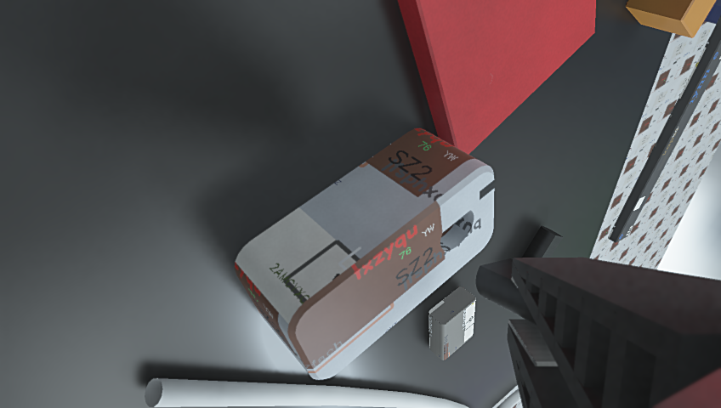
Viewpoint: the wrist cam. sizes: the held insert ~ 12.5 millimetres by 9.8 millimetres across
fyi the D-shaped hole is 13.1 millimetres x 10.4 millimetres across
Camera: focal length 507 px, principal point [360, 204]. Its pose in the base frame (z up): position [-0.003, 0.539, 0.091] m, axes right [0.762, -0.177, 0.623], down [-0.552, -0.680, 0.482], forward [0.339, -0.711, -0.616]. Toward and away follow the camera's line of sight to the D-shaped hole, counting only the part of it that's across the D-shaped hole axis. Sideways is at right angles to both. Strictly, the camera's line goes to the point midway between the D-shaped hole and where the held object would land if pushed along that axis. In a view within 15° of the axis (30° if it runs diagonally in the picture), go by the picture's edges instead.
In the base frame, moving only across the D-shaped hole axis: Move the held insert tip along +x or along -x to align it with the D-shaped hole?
+x
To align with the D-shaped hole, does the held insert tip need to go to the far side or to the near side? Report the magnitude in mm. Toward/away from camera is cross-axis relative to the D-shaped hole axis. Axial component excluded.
0 mm
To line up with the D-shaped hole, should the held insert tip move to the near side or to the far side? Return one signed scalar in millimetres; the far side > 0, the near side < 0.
0
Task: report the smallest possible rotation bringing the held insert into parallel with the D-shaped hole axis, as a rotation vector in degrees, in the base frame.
[22, 2, 0]
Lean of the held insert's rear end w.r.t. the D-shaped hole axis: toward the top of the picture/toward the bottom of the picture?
Up
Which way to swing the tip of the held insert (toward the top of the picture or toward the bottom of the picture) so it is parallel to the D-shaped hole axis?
Up
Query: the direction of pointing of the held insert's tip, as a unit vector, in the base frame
[0.03, -0.37, -0.93]
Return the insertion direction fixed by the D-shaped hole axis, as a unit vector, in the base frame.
[0.00, 0.00, -1.00]
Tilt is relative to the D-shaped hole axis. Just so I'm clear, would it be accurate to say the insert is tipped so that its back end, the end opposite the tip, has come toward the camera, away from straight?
Yes
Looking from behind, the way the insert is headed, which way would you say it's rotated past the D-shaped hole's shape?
Clockwise.
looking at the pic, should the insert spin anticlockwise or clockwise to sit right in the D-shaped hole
anticlockwise
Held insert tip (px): [494, 275]
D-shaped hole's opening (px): [457, 230]
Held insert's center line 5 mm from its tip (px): [509, 281]
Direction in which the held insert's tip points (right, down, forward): [-0.49, -0.21, 0.85]
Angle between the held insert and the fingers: 29 degrees
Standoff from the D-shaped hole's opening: 16 mm
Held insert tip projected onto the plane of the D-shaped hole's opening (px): [448, 241]
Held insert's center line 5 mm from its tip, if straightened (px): [510, 286]
